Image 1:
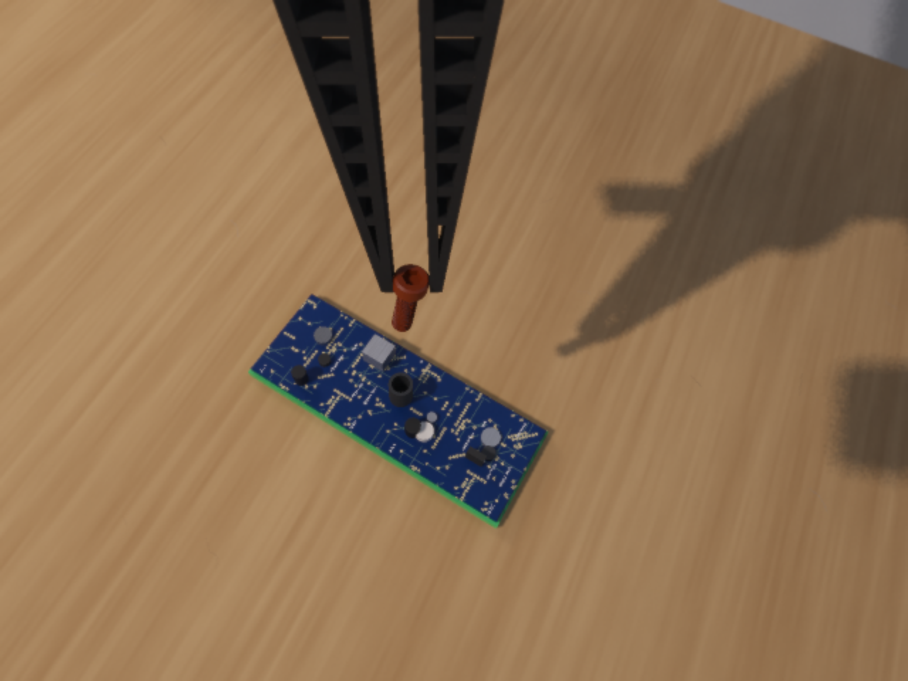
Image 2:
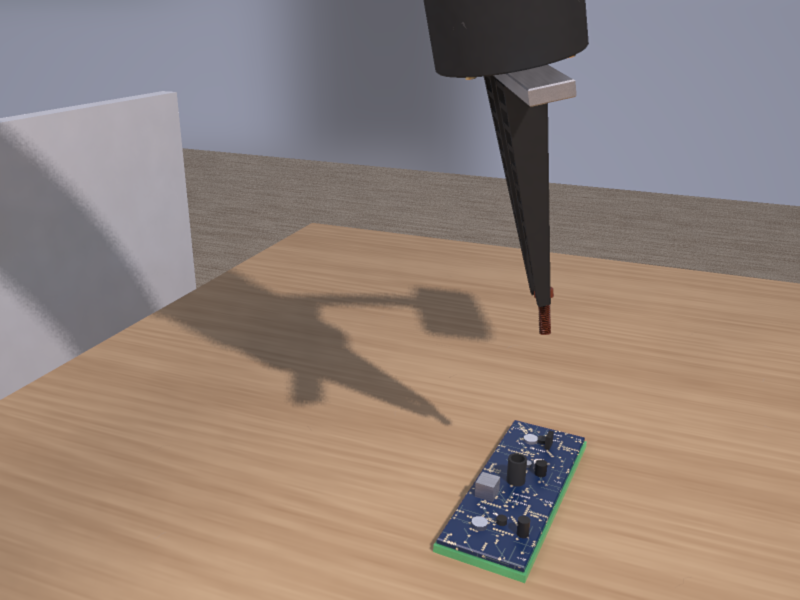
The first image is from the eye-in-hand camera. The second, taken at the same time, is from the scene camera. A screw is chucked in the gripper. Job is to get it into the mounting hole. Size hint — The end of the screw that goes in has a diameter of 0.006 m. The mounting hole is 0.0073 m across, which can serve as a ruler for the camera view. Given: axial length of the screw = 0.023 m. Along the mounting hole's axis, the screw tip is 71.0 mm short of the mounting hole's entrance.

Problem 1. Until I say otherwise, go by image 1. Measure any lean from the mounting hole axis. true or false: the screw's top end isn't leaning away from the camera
false
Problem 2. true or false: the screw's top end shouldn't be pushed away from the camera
true
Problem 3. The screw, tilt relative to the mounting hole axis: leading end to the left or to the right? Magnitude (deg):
7° left
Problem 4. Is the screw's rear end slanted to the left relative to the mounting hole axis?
no
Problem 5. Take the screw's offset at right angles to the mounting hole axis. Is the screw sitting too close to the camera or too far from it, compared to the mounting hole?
Too close
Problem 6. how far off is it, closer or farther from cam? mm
closer, 8.6 mm
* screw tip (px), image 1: (401, 323)
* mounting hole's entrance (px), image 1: (400, 384)
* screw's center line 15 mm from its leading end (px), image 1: (408, 294)
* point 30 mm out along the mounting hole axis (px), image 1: (400, 353)
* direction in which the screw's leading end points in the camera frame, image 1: [-0.18, 0.50, 0.85]
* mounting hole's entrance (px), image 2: (517, 458)
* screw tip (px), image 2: (545, 333)
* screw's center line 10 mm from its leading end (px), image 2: (544, 313)
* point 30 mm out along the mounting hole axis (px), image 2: (522, 408)
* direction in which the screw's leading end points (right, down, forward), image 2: [0.08, 0.96, 0.28]
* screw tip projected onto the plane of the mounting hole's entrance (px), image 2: (533, 456)
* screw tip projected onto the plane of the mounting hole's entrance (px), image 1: (402, 404)
